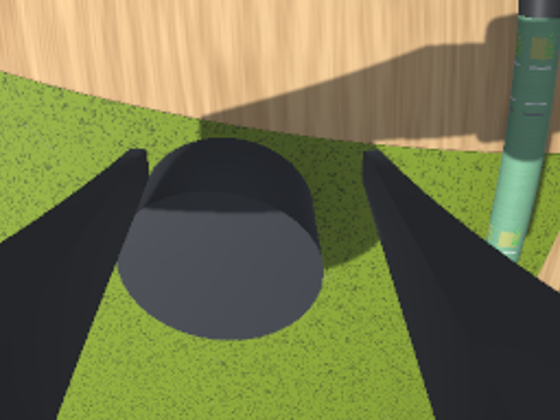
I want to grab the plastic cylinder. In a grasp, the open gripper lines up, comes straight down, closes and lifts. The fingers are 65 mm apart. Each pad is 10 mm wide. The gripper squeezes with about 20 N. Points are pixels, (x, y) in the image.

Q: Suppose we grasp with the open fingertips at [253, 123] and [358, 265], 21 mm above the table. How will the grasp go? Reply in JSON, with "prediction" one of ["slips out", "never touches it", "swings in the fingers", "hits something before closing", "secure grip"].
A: {"prediction": "slips out"}
